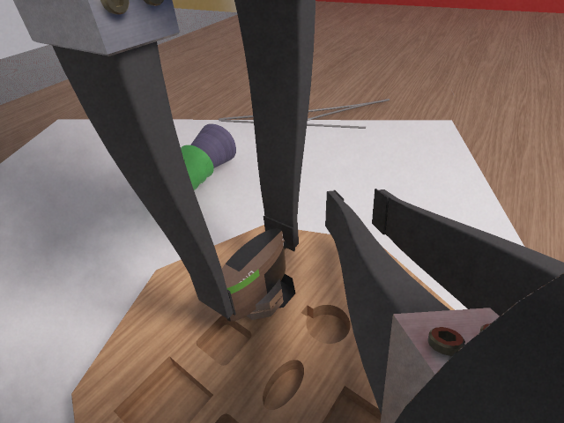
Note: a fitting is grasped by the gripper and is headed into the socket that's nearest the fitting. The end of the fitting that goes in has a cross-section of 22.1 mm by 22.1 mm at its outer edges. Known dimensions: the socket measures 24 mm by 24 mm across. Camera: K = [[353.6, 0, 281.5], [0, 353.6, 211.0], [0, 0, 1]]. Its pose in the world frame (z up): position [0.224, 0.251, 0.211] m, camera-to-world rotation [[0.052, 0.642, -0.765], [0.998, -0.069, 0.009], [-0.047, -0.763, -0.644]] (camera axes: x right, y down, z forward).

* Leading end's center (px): (259, 299)
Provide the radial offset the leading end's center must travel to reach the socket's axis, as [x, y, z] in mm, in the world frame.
[-8.5, 5.5, 0.0]
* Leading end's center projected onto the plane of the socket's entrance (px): (260, 303)
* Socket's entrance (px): (270, 288)
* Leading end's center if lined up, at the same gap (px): (270, 284)
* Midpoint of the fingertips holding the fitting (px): (252, 272)
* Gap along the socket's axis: 3.2 mm
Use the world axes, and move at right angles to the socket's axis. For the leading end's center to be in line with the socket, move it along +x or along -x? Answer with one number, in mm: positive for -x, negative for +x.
8.5
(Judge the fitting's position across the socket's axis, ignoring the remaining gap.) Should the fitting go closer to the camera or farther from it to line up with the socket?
Farther
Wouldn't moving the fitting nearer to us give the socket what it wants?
No
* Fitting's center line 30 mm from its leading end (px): (251, 256)
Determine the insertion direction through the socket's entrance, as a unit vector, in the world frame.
[0.00, 0.00, -1.00]
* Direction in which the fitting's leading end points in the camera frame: [0.07, 0.78, 0.63]
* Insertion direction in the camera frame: [0.05, 0.76, 0.64]
